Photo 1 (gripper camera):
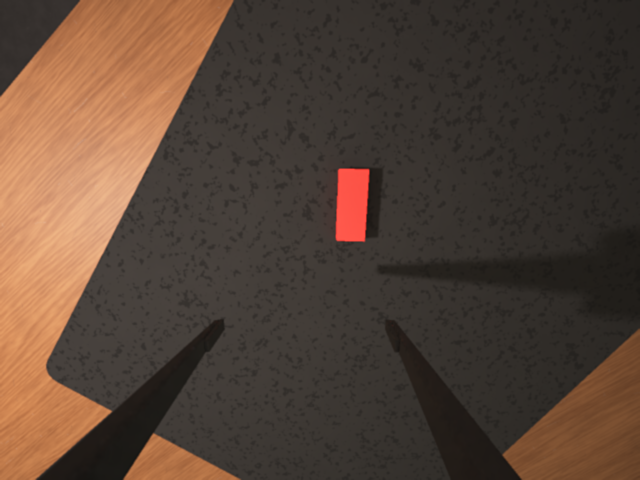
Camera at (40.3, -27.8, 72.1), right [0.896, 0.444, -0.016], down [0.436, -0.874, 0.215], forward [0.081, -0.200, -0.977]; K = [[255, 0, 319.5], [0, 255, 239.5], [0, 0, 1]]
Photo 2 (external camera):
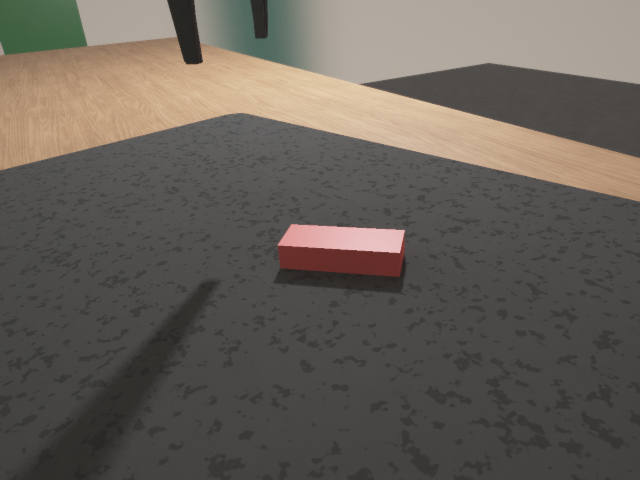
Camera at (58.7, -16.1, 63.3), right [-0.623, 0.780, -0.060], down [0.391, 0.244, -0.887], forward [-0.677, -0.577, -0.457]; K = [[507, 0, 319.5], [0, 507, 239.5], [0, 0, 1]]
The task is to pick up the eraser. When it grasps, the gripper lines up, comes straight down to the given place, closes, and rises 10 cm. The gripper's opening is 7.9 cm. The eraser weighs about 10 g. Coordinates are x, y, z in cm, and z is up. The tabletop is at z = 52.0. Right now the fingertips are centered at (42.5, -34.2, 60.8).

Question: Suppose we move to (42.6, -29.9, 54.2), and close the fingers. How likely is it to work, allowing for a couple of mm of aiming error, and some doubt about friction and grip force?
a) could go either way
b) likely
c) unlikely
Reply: c

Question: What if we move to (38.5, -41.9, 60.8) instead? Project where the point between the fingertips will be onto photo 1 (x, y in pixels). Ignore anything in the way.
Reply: (177, 409)

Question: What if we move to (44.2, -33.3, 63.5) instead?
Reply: (348, 362)

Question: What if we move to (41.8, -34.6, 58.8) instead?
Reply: (292, 305)

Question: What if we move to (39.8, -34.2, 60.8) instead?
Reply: (254, 301)
